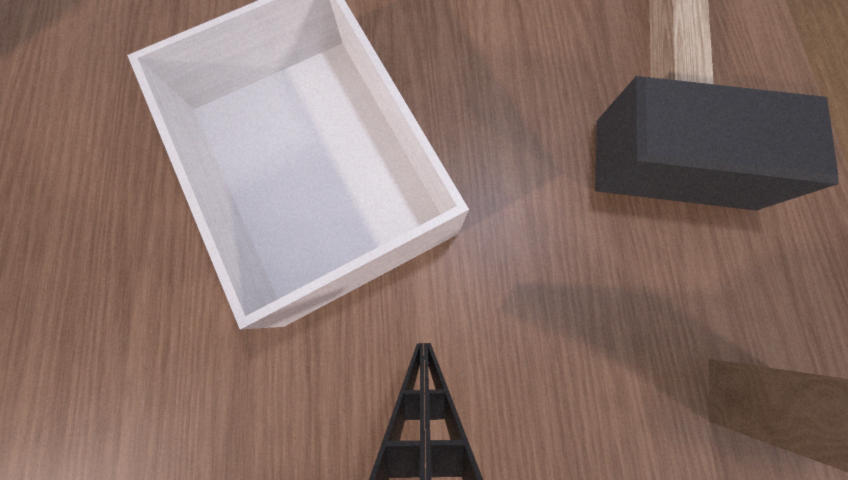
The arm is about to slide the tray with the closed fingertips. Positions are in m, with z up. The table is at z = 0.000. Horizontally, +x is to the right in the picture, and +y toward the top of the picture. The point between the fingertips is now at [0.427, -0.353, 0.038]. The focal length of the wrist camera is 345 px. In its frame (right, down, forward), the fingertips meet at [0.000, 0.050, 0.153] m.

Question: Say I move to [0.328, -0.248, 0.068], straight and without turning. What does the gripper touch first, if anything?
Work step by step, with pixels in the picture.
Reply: Path of the gripper's tip: [423, 352] to [189, 102]
Height above the table: 0.038 m to 0.068 m
After 0.049 m, a finger hits the tray at [341, 275].
Answer: The tray
